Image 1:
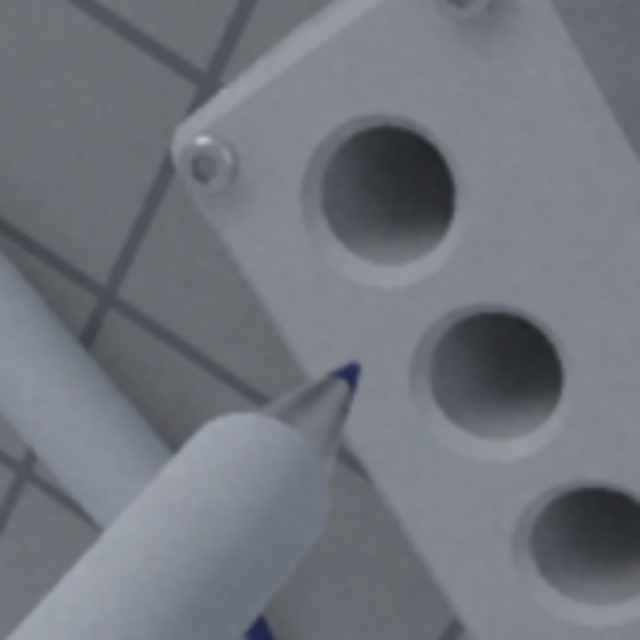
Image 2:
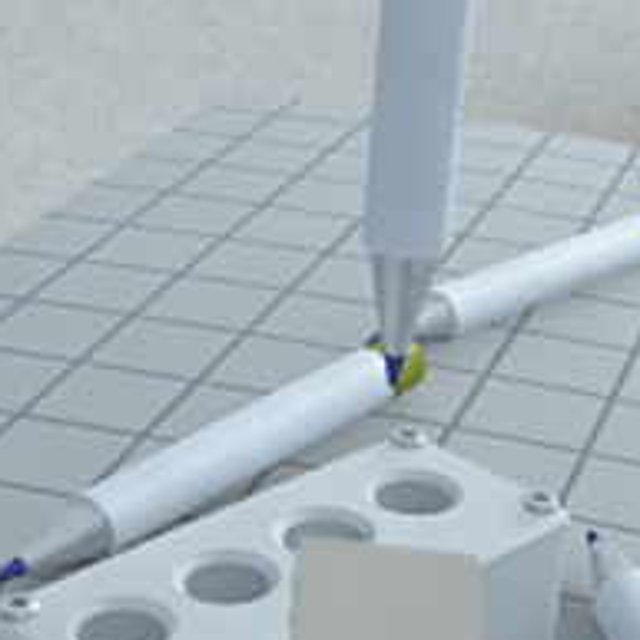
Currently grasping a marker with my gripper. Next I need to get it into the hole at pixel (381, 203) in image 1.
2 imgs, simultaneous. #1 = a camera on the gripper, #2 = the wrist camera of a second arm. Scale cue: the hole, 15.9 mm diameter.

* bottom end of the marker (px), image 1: (354, 368)
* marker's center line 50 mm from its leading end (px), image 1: (163, 596)
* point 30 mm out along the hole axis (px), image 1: (280, 309)
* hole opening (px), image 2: (413, 491)
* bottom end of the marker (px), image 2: (391, 385)
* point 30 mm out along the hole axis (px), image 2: (423, 352)
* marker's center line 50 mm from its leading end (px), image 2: (415, 129)
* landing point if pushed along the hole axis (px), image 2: (384, 509)
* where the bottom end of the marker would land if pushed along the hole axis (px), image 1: (437, 271)

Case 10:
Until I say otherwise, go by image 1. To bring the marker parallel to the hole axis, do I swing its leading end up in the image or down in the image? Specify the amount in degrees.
up, 1.2 deg

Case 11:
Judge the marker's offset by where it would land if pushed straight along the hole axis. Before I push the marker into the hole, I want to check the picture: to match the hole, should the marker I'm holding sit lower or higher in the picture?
higher

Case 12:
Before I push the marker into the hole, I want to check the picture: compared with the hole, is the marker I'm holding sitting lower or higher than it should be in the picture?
lower

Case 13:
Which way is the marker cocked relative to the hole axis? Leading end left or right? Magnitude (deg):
left, 1.0 deg

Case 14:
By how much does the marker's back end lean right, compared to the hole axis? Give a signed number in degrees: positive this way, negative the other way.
1.0

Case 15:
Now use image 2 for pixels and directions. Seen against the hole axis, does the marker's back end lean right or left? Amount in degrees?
right, 1.3 deg
